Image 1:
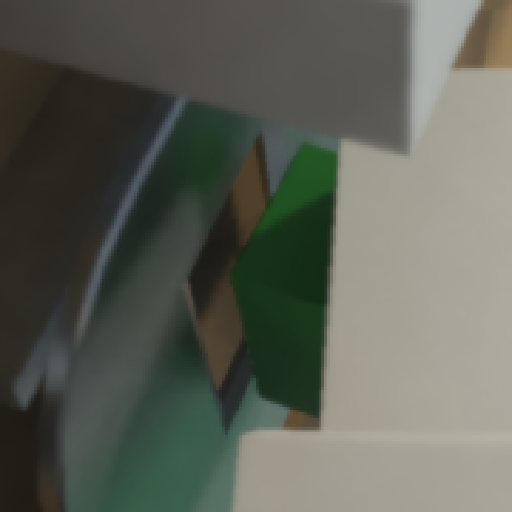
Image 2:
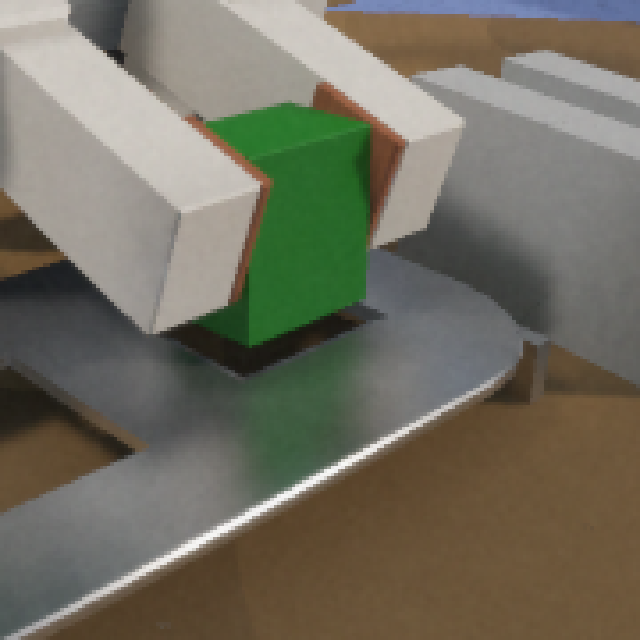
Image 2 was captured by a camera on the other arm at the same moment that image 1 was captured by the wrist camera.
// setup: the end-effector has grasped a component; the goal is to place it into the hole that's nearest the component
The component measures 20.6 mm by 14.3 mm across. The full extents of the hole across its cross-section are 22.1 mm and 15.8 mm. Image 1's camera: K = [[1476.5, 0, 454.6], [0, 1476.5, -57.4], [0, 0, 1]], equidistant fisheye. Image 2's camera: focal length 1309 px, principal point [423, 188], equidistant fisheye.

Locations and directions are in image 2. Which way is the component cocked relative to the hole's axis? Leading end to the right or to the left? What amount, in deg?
right, 2°
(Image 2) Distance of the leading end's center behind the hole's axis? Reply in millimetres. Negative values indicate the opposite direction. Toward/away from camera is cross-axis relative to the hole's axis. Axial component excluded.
-0.7
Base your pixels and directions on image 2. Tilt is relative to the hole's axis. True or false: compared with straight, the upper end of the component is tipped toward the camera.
False
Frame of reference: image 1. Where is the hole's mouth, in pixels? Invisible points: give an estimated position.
[249, 274]
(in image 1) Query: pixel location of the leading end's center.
[277, 274]
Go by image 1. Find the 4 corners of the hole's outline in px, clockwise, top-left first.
[271, 128], [292, 271], [231, 409], [196, 279]
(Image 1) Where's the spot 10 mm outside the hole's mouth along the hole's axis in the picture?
[358, 305]
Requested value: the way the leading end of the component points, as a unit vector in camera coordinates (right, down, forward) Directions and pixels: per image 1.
[-0.94, -0.24, 0.25]
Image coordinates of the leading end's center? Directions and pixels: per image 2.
[269, 306]
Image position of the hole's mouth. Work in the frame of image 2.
[264, 320]
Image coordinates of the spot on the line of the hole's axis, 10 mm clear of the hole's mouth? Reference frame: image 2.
[266, 248]
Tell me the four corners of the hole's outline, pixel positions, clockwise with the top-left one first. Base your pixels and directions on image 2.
[157, 323], [282, 276], [368, 315], [243, 370]
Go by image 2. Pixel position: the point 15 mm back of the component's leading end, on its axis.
[269, 194]
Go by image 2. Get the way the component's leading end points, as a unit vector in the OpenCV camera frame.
[-0.04, 0.95, 0.32]
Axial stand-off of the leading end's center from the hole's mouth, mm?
2.2 mm
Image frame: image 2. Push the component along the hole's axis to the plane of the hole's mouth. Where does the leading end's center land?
[268, 322]
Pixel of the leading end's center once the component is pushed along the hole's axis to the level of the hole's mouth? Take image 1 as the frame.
[253, 267]
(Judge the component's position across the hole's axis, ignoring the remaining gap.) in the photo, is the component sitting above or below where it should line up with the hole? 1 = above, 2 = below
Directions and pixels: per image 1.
1
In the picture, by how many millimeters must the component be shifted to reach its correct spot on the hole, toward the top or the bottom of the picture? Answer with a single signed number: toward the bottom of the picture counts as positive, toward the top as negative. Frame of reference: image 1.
+0.7 mm
